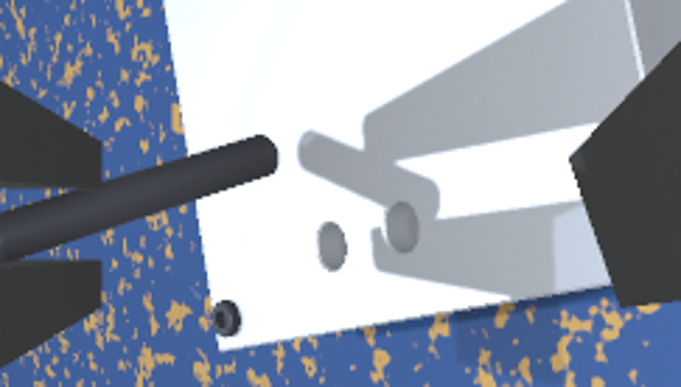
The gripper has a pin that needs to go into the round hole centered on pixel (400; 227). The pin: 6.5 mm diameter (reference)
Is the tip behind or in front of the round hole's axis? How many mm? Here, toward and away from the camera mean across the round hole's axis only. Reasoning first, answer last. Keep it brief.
Tip at (270, 153), round hole at (400, 227)
Gap along the axis ≈ 5.1 mm
Pushed straight in, it lands at (296, 152)
Its miss has a component of 98.4 px away from the viewer
Scale that way ≈ 4.3 px/mm
Offset = 98.4 / 4.3 = 22.9 mm
=> 22.9 mm behind
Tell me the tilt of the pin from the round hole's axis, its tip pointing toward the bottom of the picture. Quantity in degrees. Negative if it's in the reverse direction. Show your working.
Tip at (270, 153)
30 mm back along its center line: (98, 207)
If it were straight, that would be at (91, 159)
The difference has a component of 48.1 px toward the bottom of the picture
At about 7.34 px/mm, that's 48.1 / 7.34 = 6.6 mm
Its tail end leans asin(6.6 / 30) = 13° that way, so its tip points toward the top of the picture
=> -13
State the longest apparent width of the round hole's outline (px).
50
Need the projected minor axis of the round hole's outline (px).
34
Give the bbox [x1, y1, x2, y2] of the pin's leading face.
[261, 138, 279, 167]
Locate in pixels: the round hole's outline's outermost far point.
(383, 227)
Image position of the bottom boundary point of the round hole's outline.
(401, 252)
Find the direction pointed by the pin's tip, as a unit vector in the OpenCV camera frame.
[0.75, -0.29, 0.60]
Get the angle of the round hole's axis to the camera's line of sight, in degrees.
48
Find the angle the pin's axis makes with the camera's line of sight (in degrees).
55
